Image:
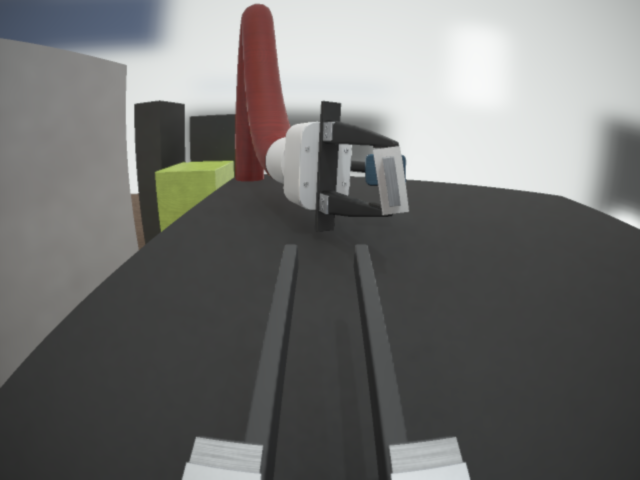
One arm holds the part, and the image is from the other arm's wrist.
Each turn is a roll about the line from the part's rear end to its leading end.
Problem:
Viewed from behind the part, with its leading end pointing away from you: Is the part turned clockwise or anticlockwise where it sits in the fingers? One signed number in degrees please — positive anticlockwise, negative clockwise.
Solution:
-13
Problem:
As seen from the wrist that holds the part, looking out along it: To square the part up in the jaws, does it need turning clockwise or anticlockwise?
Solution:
Anticlockwise
